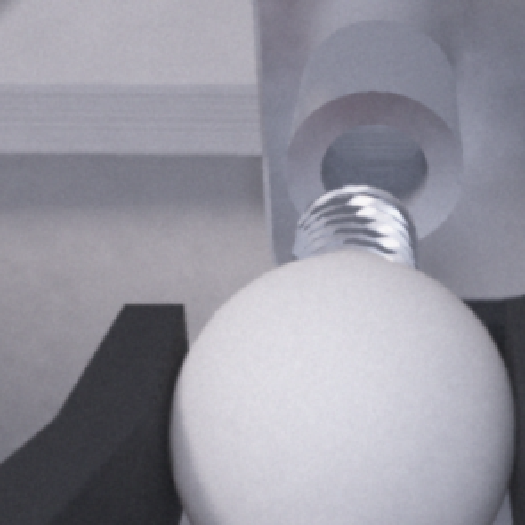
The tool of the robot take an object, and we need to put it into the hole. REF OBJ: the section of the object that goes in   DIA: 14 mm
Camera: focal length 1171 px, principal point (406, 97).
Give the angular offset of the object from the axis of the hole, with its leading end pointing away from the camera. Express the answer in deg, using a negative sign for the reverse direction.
0
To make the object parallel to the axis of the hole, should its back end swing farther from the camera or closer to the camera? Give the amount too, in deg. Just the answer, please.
0°
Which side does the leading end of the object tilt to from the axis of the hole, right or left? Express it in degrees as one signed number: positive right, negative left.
0
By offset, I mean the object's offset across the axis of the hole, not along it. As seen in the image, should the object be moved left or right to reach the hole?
Right
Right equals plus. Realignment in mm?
1.6 mm
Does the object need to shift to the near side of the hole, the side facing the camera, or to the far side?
far
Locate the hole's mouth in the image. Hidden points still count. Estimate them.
(374, 172)
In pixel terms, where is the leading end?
(357, 236)
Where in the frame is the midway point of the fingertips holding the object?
(348, 376)
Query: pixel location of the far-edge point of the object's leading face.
(354, 287)
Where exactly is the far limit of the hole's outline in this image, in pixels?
(371, 219)
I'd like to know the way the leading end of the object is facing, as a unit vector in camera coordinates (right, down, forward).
[0.00, -0.42, 0.91]
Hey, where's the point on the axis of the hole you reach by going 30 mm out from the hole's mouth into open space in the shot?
(368, 299)
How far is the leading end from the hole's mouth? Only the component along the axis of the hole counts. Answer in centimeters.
2.73 cm
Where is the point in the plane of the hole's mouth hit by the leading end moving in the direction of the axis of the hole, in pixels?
(365, 129)
